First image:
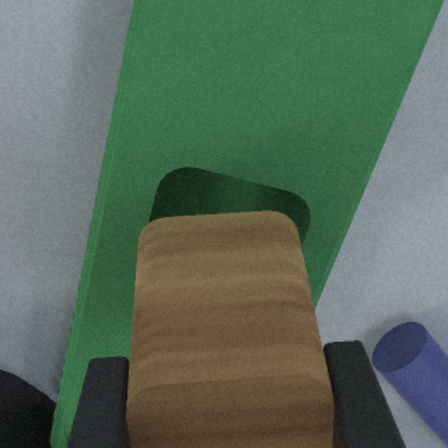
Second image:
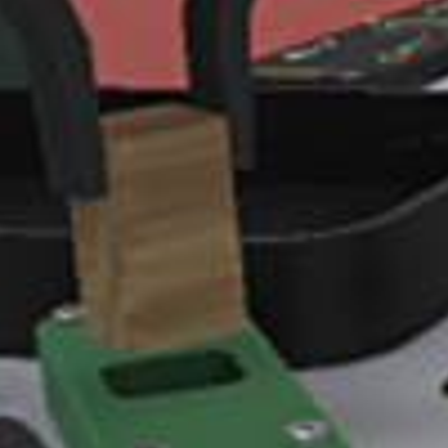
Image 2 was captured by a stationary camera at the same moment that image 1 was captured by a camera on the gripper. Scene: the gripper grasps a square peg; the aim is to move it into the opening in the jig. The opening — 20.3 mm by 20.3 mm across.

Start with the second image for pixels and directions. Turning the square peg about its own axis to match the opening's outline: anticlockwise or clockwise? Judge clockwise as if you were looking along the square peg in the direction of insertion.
clockwise
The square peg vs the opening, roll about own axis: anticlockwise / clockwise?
anticlockwise
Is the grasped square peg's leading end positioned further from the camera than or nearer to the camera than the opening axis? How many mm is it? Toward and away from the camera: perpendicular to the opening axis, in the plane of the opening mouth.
further, 1.2 mm
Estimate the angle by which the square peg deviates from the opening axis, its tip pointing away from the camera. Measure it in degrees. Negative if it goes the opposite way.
0
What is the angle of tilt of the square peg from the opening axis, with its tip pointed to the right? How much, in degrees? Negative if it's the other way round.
0
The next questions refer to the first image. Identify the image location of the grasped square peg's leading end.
[221, 284]
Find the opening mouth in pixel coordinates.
[222, 249]
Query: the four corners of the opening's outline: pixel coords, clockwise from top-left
[164, 159], [319, 199], [271, 325], [130, 295]
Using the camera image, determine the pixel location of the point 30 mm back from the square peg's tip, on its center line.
[233, 446]
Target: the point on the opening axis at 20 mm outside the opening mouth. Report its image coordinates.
[228, 339]
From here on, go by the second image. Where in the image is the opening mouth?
[172, 373]
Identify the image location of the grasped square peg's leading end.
[166, 329]
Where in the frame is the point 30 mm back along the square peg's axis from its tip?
[144, 131]
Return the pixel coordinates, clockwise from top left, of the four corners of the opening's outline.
[95, 366], [226, 347], [252, 381], [114, 401]
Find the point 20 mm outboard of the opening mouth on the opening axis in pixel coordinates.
[158, 243]
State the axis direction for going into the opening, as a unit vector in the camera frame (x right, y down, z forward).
[0.07, 0.95, 0.29]
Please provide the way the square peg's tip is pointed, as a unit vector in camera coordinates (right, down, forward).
[0.07, 0.95, 0.29]
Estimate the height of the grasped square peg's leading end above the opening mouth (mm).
6.6 mm
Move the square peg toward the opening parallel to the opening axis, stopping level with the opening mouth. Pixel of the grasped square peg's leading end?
[170, 371]
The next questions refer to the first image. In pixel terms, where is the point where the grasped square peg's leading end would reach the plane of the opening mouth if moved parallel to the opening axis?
[219, 257]
